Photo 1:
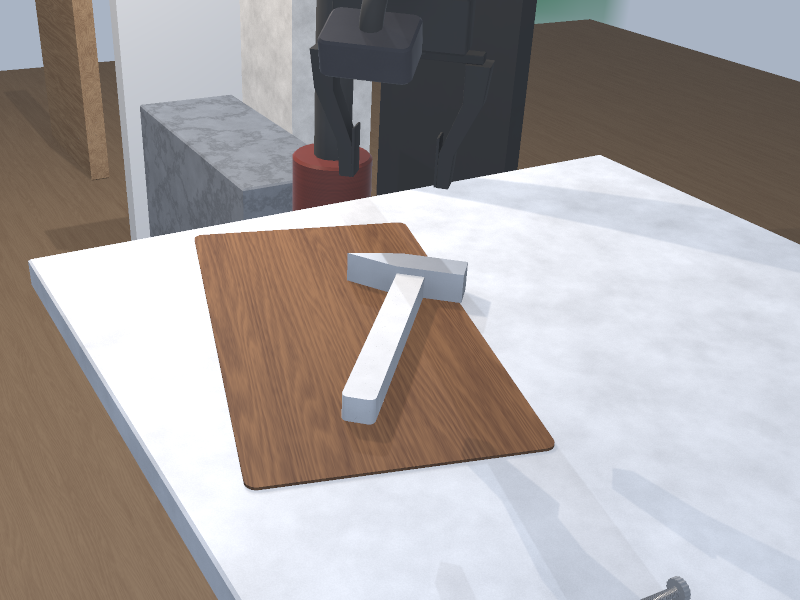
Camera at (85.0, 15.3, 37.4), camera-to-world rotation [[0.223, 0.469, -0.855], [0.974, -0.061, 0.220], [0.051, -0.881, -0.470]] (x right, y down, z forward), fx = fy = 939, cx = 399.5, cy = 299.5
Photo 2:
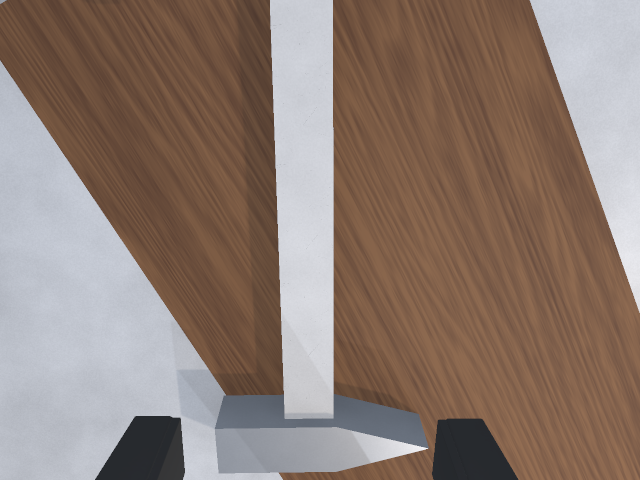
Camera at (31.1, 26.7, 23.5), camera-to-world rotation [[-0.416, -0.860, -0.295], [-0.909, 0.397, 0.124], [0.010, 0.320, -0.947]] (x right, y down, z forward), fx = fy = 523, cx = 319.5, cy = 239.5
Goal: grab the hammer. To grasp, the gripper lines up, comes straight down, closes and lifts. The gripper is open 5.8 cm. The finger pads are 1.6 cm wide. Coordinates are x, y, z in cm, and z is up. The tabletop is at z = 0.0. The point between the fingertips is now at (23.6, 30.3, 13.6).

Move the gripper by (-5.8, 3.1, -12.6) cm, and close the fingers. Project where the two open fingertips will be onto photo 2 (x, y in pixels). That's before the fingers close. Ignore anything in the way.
(245, 378) and (362, 379)

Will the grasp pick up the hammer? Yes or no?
Yes

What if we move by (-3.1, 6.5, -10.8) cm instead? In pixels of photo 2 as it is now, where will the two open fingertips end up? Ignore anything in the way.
(147, 381) and (273, 382)

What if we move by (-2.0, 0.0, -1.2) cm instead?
(231, 469) and (451, 471)
